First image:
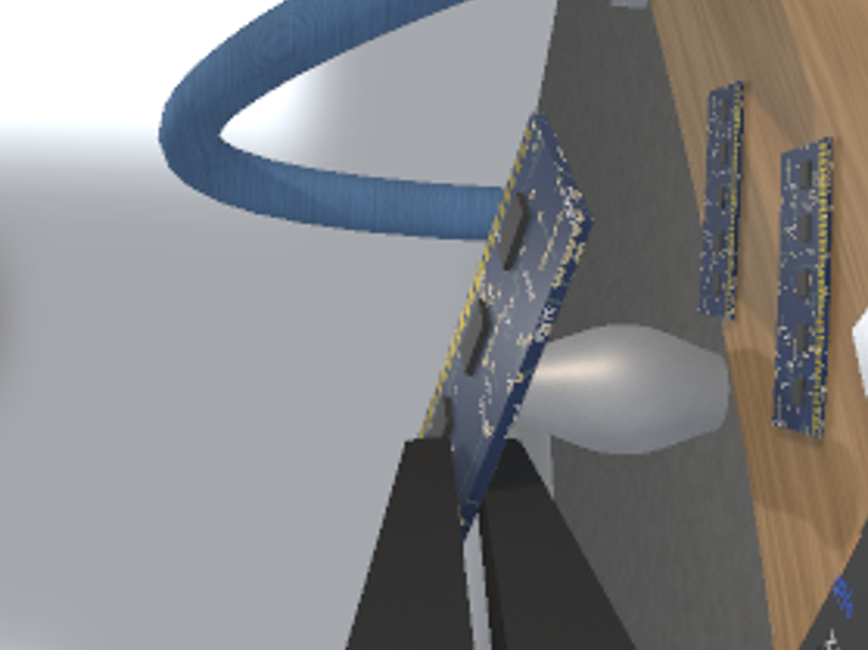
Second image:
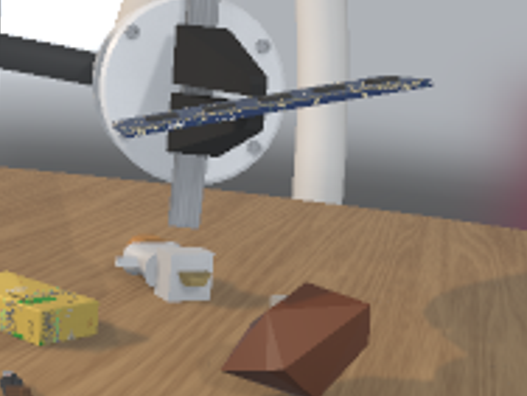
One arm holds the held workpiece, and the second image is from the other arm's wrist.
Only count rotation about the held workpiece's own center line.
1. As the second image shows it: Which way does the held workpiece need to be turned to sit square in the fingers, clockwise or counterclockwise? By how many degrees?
Clockwise, 15°
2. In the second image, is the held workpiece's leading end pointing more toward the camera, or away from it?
Toward
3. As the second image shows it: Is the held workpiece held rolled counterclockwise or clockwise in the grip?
Counterclockwise
